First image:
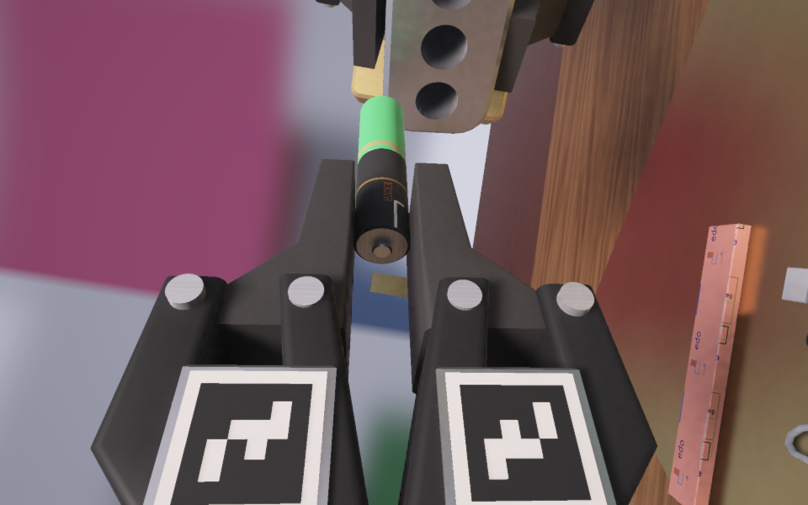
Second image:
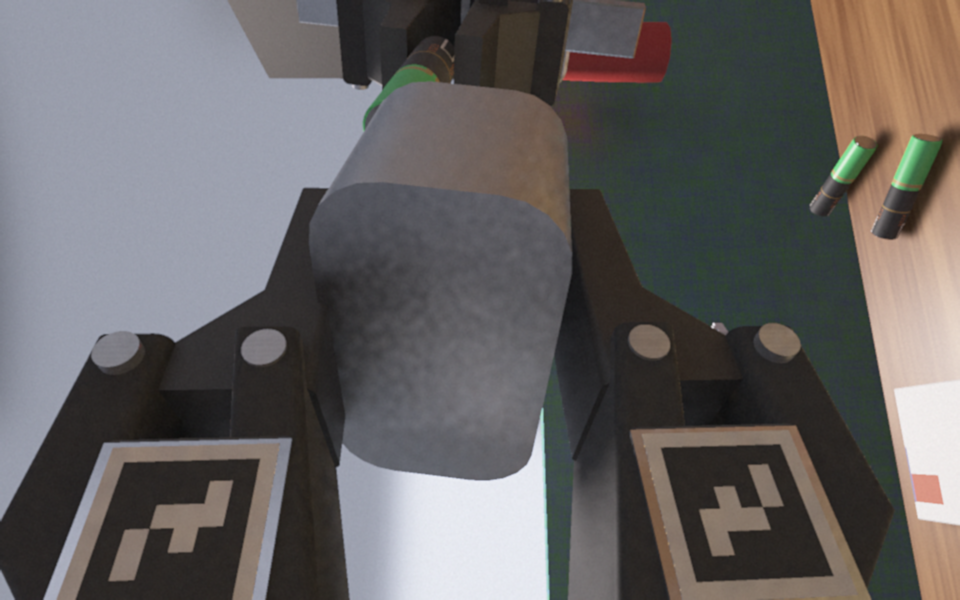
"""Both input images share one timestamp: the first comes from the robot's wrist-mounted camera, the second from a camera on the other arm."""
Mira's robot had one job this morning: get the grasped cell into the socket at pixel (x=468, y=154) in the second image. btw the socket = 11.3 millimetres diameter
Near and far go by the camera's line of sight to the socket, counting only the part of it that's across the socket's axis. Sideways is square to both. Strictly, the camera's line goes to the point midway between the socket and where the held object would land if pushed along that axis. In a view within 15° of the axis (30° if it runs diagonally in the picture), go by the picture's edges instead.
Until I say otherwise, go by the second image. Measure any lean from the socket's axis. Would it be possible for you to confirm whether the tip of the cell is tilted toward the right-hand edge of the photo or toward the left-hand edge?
It is tilted toward the left-hand edge.
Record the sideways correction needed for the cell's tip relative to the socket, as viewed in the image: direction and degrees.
Right, 2°
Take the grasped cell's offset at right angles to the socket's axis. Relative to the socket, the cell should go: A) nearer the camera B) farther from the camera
A
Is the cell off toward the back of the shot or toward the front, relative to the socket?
Toward the back
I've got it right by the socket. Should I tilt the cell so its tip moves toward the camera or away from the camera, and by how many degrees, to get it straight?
Tip away from the camera, 2°
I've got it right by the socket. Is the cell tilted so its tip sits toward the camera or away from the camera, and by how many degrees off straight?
Tip toward the camera, 2°
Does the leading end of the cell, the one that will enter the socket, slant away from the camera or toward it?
toward
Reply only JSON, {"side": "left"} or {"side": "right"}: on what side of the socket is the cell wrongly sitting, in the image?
{"side": "left"}
